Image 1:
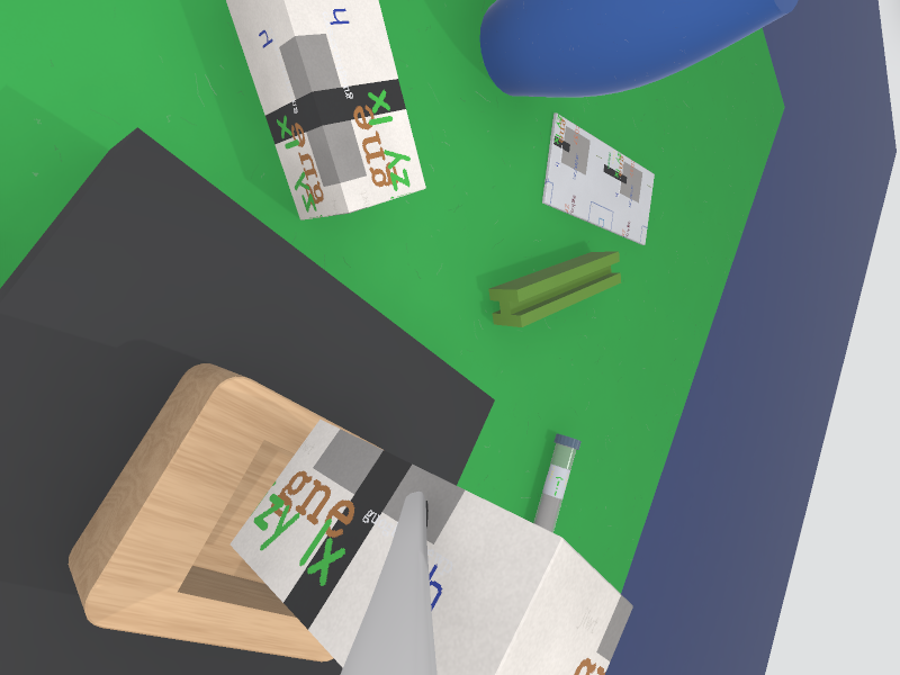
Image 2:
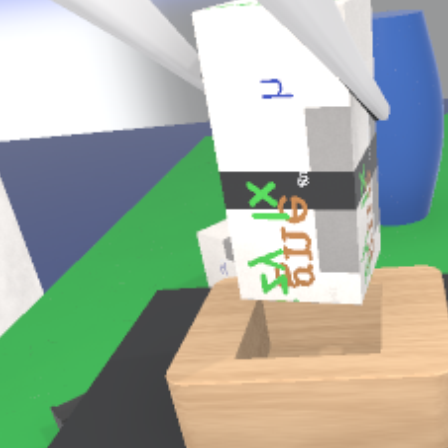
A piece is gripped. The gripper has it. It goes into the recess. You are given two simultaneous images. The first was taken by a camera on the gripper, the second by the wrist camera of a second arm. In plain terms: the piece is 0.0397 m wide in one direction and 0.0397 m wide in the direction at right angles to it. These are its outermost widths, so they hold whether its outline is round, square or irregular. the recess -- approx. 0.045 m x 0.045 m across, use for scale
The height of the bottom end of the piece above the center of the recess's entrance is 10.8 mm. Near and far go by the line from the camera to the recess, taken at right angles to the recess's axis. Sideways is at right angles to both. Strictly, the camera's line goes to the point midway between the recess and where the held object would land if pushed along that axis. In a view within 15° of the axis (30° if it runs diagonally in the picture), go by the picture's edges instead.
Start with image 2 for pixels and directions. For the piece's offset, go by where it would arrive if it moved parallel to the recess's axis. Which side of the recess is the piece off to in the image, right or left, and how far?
Right, 2.3 mm
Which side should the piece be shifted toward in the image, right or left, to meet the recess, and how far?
Left, 2.3 mm
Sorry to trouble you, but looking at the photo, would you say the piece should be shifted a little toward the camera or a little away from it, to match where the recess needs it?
toward
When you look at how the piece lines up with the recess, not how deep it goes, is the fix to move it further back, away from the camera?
No
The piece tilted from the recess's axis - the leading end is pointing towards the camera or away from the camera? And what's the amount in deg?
away, 2 degrees
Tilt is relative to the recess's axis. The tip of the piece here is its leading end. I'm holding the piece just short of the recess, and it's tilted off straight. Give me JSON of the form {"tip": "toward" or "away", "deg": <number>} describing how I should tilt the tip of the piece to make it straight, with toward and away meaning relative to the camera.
{"tip": "toward", "deg": 2}
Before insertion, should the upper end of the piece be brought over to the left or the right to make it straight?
left
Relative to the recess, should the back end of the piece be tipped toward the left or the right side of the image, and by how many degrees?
Toward the left side, 2 degrees
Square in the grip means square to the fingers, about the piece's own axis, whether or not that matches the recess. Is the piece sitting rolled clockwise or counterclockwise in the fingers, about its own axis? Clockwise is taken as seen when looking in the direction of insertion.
counterclockwise
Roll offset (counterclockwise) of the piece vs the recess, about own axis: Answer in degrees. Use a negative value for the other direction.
-8
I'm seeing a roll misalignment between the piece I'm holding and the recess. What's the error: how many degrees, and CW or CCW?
8° CW
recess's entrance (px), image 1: [286, 534]
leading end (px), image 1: [323, 507]
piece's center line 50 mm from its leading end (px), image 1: [432, 586]
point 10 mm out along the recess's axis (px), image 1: [301, 546]
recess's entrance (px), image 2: [314, 318]
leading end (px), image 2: [314, 273]
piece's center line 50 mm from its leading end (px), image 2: [300, 128]
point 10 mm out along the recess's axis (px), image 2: [310, 292]
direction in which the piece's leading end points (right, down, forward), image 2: [0.08, 0.86, 0.50]
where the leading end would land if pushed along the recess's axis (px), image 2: [318, 300]
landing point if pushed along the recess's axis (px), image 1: [306, 496]
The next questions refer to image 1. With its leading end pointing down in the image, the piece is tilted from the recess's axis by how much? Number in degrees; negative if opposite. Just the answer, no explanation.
-1
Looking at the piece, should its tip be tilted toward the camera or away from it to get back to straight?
away
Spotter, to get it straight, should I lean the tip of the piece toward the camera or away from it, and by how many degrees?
Away from the camera, 2°
